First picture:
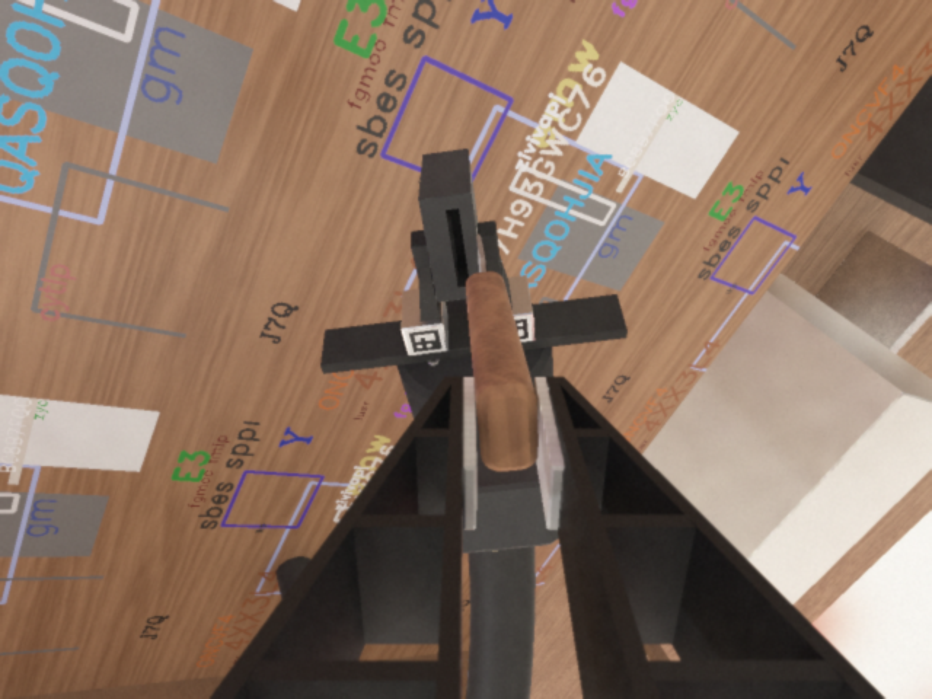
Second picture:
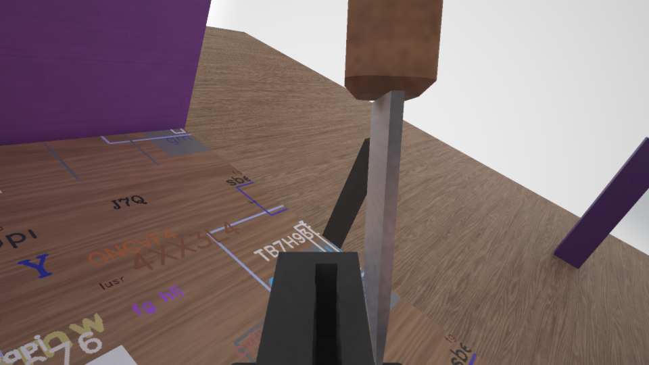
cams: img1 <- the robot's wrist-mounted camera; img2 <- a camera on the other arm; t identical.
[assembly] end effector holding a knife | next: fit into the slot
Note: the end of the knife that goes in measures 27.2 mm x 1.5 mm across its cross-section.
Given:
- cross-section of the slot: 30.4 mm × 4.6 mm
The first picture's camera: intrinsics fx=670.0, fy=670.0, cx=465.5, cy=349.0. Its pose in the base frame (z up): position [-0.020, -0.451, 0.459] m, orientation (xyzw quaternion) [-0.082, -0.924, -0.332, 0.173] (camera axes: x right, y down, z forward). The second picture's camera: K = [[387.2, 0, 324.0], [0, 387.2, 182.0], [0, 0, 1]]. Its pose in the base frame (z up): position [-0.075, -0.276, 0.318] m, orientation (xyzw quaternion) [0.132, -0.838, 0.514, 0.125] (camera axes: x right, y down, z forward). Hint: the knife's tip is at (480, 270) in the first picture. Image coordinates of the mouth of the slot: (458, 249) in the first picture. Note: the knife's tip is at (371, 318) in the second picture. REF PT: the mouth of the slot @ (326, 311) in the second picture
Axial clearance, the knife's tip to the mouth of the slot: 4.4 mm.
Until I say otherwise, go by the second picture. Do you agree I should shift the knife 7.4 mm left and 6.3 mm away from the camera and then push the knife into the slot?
No. Tilt the knife's back end 12° toward the camera, pivoting on its leading end. Twist it 3° counterclockwise, as seen from its back end. Then make that move, and push it straight in.

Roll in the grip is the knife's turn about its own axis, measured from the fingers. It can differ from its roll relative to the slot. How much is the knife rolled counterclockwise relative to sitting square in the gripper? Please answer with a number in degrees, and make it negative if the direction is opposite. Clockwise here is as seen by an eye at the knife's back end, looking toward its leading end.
5

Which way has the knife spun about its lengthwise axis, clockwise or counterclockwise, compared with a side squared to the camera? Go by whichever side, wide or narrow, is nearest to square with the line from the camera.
counterclockwise

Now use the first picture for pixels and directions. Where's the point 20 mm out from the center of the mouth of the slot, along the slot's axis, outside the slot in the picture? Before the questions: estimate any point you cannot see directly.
(458, 277)

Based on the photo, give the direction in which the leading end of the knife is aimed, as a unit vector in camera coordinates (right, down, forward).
[-0.03, -0.39, 0.92]

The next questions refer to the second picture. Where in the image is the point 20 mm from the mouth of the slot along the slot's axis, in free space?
(326, 209)

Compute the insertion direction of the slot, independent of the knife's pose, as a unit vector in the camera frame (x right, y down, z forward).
[0.00, 0.93, 0.36]

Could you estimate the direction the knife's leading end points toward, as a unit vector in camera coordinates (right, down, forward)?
[-0.04, 0.99, 0.16]

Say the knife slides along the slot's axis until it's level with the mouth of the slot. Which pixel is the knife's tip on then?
(369, 339)

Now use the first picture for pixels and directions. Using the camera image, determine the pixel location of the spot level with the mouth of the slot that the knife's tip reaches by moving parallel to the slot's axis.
(480, 264)
